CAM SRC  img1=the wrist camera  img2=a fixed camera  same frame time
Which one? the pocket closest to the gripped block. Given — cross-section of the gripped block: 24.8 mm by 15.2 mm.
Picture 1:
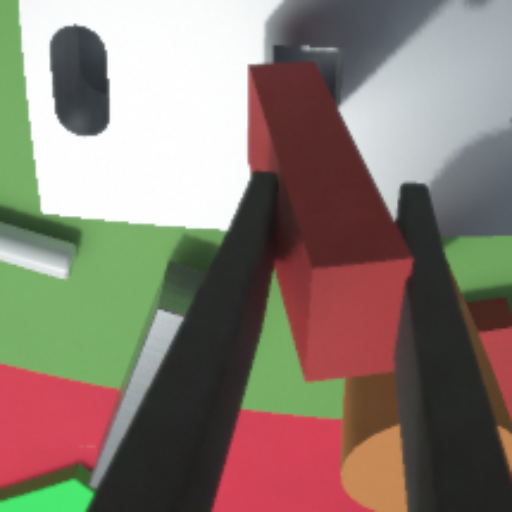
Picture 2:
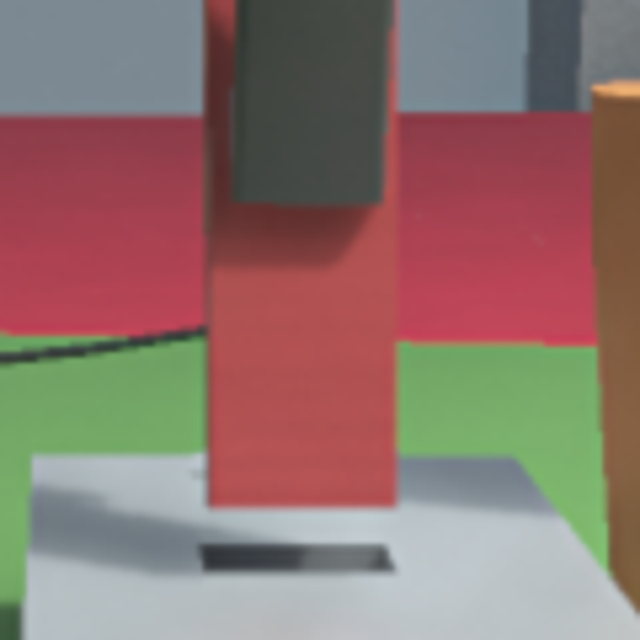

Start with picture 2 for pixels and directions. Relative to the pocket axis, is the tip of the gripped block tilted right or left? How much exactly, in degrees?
Right, 1°
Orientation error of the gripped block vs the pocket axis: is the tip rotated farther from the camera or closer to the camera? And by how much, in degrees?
Closer, 11°
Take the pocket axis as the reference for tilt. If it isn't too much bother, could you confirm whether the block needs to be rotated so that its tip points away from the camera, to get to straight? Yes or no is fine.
Yes
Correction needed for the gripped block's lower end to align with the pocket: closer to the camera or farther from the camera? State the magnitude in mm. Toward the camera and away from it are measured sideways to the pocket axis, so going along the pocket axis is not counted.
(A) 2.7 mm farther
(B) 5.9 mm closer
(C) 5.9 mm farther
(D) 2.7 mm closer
C
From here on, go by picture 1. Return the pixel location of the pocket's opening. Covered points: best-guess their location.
(305, 96)
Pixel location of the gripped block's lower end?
(279, 111)
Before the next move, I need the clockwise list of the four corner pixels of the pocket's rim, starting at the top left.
(272, 45), (344, 48), (337, 145), (269, 142)
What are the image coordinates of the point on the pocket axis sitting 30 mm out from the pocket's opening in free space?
(304, 162)
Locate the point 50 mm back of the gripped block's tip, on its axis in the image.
(326, 242)
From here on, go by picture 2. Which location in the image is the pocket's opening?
(296, 557)
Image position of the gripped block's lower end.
(299, 507)
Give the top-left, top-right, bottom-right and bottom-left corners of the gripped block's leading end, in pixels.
(205, 507), (384, 505), (397, 508), (210, 509)
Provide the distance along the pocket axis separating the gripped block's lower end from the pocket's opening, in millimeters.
8.4 mm
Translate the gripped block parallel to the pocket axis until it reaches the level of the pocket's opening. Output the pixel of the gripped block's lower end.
(298, 568)
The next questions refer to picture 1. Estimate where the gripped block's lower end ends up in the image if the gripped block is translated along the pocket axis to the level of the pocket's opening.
(281, 95)
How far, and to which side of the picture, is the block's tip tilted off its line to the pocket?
11° to the left
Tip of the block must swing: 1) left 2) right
2
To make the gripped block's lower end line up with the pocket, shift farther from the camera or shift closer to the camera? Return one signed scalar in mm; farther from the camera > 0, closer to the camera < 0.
0.2
